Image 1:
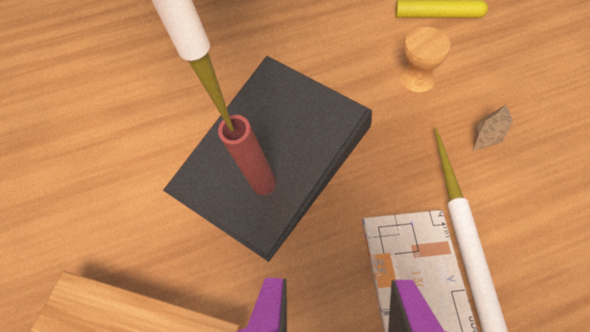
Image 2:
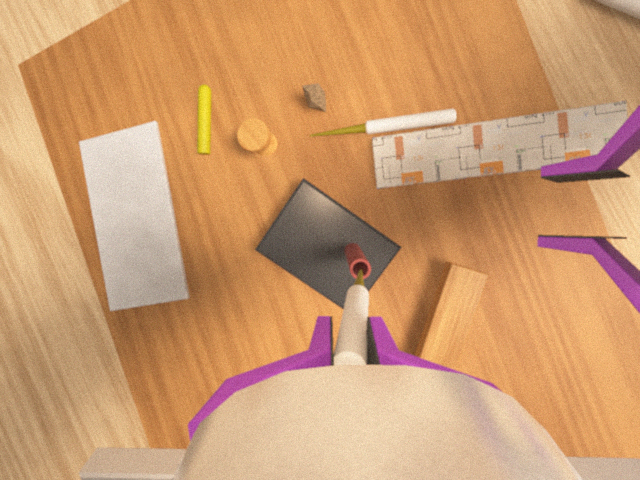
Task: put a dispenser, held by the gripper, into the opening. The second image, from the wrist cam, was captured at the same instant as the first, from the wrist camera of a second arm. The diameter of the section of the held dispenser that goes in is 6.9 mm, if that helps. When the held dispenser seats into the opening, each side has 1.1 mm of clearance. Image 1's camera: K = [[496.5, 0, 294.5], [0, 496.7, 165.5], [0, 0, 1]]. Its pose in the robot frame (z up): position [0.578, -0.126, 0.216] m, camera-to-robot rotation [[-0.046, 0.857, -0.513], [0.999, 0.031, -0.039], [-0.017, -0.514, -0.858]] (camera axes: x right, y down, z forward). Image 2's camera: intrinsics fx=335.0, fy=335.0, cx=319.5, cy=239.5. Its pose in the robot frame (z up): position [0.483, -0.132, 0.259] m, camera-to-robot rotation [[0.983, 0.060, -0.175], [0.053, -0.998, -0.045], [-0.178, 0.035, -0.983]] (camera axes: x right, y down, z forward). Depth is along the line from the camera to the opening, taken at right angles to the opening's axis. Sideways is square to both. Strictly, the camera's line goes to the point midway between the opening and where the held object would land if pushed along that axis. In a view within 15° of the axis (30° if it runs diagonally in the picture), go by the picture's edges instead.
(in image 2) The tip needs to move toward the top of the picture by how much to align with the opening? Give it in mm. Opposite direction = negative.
1

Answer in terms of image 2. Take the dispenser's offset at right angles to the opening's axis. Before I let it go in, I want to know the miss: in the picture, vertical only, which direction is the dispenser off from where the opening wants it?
Down

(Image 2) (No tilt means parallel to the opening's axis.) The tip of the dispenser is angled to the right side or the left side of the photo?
It is angled to the right side.

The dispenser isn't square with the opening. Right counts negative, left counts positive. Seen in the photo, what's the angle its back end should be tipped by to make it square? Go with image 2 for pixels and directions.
-8°

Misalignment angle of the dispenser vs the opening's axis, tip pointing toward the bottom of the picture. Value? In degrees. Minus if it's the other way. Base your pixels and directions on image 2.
-1

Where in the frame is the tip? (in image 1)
[231, 129]

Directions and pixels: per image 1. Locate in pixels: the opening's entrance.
[234, 129]

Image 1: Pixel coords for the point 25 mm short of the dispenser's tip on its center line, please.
[212, 87]

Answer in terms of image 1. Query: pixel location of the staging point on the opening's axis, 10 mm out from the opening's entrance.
[227, 116]

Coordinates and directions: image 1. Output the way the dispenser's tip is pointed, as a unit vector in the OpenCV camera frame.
[0.14, 0.48, 0.86]

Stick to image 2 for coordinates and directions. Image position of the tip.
[360, 270]

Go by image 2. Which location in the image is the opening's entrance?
[360, 269]

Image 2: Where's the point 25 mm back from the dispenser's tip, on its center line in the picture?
[359, 283]

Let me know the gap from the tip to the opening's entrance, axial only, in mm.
0

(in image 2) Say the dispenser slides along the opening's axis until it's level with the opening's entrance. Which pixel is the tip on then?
[360, 270]

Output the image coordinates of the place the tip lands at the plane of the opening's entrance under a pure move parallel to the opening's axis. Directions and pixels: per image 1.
[232, 129]
